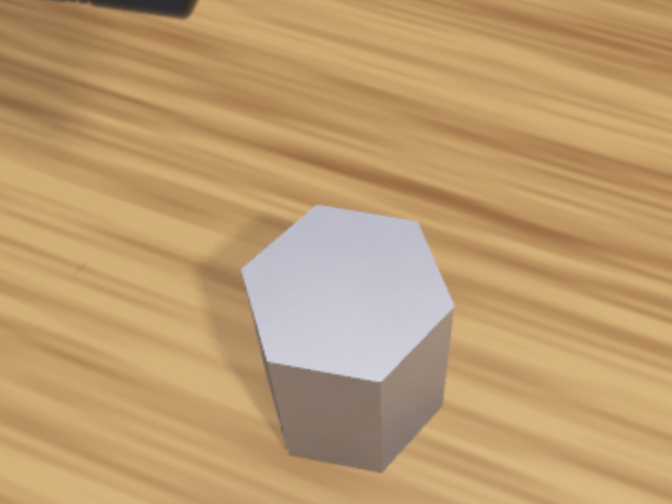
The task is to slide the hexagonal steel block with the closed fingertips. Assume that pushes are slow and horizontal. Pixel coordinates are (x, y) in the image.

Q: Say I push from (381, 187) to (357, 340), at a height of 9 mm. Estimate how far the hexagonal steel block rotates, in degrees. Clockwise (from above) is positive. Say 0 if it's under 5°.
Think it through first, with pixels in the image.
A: In the image, it goes mostly down.
The center of mass is at (350, 343). Projected to the push's height, it's at (352, 369).
The push's line passes through the center of mass.
Pushing down, through the center of mass, slides it with almost no turn.
Answer: 0
